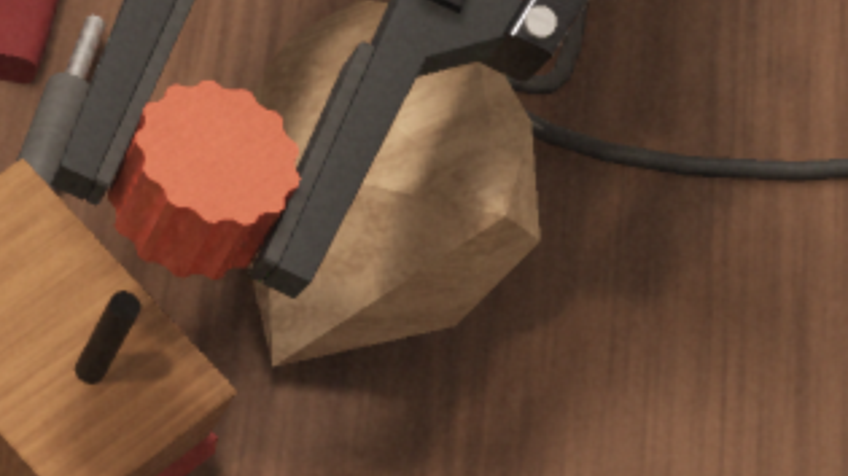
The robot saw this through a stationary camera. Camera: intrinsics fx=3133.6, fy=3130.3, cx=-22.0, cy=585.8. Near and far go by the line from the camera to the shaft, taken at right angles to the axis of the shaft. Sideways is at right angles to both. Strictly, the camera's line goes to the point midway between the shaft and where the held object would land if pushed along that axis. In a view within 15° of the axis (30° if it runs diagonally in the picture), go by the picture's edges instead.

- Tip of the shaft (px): (125, 305)
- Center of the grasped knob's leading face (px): (188, 208)
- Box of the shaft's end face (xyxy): [109, 290, 140, 320]
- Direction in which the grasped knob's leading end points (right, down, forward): [-0.24, 0.44, 0.86]
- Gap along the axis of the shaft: 28 mm
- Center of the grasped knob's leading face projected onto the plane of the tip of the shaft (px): (139, 296)

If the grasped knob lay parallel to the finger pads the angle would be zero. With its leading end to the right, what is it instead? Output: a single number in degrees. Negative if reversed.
0

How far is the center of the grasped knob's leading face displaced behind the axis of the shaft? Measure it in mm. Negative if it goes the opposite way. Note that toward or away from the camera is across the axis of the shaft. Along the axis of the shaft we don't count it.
3

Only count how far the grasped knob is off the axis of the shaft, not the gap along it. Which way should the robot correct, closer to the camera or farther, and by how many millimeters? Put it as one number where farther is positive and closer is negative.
-3 mm

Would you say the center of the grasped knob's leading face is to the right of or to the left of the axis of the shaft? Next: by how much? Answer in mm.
Right, 1 mm

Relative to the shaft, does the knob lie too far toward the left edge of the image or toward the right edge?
It lies too far toward the right edge.
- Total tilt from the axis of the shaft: 5°
